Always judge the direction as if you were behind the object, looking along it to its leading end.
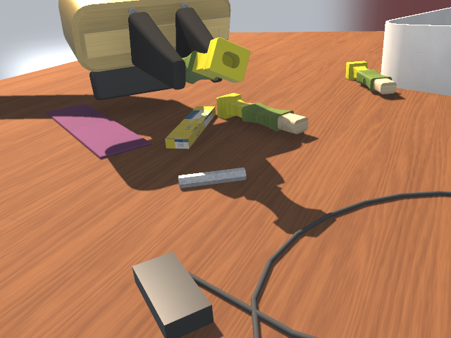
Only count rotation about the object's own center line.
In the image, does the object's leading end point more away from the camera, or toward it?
Toward
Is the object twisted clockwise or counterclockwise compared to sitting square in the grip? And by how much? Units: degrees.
Counterclockwise, 28°
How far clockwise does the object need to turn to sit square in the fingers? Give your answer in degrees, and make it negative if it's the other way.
28
